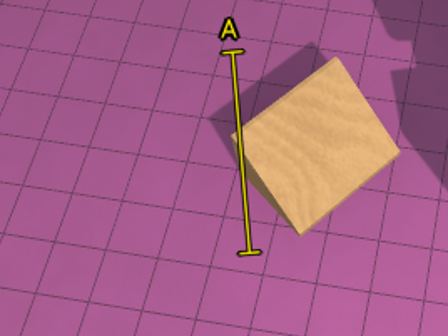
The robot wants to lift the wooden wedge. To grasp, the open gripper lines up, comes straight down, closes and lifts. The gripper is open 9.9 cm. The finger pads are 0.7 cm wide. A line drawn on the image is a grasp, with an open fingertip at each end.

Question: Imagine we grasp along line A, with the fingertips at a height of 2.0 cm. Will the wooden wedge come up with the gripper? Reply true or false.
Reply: false
